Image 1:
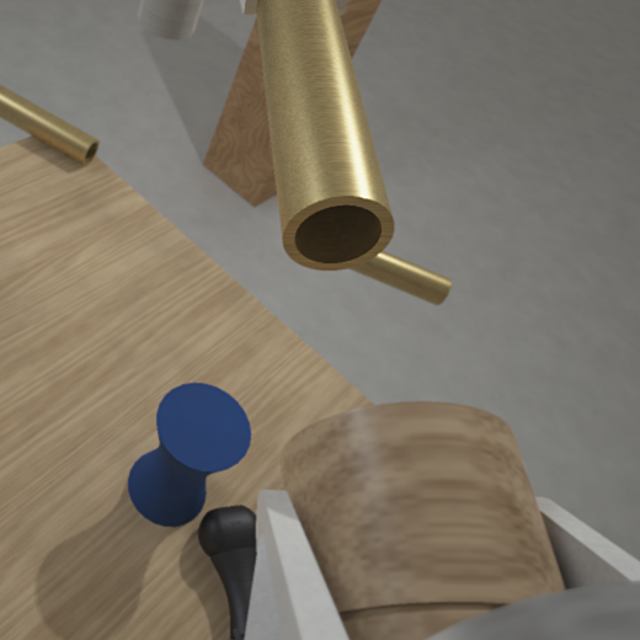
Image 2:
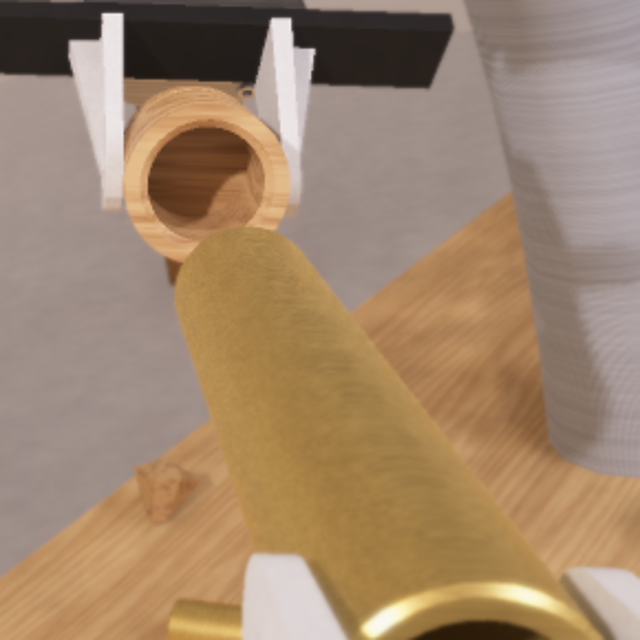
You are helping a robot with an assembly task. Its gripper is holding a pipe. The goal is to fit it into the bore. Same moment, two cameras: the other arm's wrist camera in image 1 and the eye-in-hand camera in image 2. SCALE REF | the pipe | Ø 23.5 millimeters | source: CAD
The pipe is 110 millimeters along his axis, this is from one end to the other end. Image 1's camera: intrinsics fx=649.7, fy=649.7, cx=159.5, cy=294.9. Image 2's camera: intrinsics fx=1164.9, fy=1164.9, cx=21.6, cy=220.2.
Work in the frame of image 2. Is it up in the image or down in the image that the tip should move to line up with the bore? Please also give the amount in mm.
6.9 mm up

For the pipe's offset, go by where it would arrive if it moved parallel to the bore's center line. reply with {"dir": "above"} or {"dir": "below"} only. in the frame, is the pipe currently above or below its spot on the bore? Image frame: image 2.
{"dir": "below"}

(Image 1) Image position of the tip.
(337, 235)

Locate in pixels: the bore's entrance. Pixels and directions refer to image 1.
(392, 455)

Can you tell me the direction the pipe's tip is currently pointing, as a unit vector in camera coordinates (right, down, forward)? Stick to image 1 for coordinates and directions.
[-0.03, 0.79, -0.61]

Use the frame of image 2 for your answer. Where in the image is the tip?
(244, 294)

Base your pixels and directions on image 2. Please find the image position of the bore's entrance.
(207, 186)

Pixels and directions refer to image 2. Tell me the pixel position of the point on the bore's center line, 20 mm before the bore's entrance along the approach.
(220, 208)

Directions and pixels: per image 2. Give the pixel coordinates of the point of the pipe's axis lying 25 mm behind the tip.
(271, 345)

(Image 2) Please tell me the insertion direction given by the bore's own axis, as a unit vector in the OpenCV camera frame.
[0.03, -0.24, 0.97]

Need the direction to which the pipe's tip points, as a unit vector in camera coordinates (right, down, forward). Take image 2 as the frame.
[0.03, -0.24, 0.97]

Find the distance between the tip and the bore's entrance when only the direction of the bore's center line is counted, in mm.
53.5

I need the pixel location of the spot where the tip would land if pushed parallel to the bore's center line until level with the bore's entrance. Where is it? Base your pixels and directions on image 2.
(204, 218)

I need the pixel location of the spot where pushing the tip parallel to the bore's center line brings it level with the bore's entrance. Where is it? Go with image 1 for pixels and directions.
(381, 473)
